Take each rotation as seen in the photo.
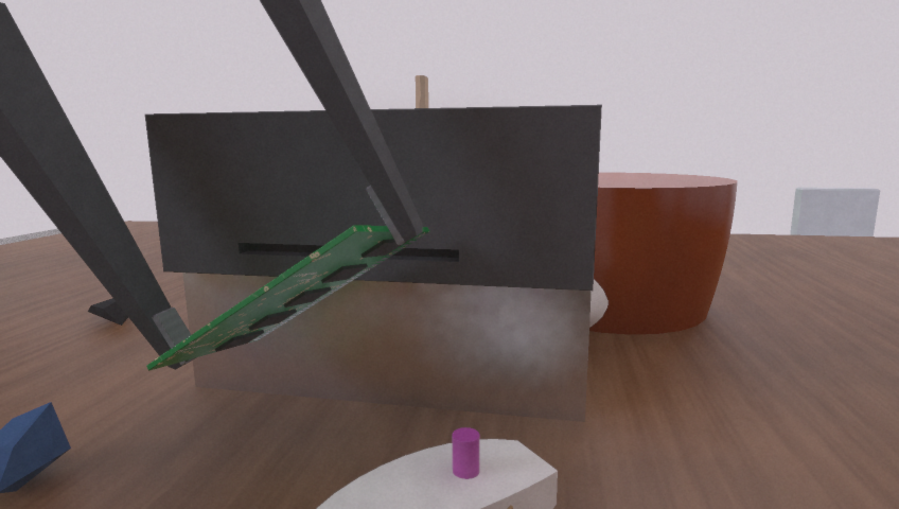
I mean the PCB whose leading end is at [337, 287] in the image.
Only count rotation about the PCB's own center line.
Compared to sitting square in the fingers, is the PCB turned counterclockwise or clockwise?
Counterclockwise
